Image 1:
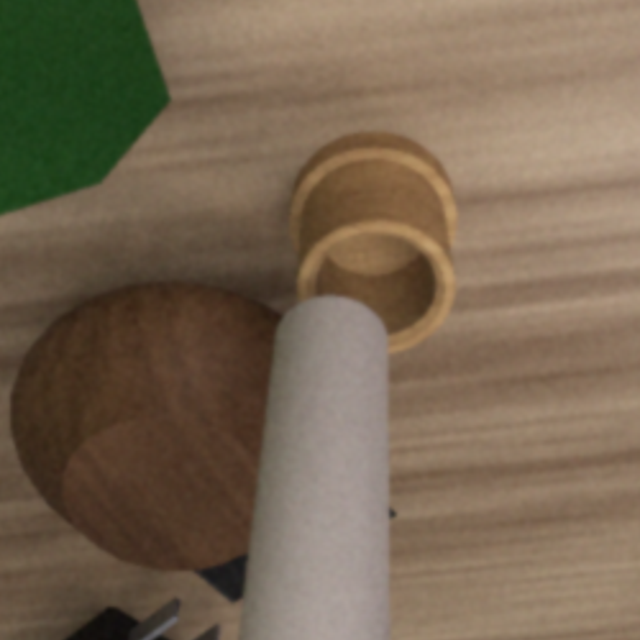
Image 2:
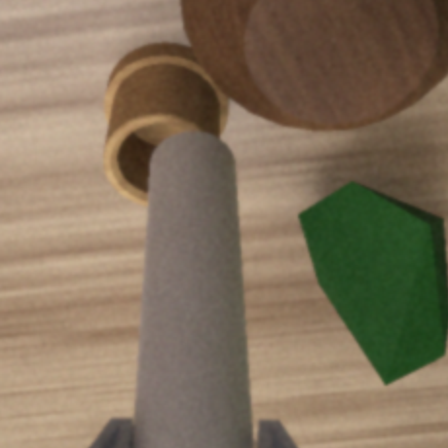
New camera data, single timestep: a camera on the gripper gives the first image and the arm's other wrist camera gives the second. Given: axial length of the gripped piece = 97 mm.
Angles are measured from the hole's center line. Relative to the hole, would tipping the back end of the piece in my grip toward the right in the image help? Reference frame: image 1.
Yes

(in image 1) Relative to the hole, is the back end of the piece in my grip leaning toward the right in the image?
No

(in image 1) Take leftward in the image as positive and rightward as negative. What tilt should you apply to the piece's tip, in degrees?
1.5°

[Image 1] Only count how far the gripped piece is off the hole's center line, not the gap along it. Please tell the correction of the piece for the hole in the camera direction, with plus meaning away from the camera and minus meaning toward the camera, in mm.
-5 mm

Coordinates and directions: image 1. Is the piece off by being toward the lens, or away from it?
Away from the lens, 5 mm.

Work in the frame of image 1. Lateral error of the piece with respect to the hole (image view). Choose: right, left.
Left
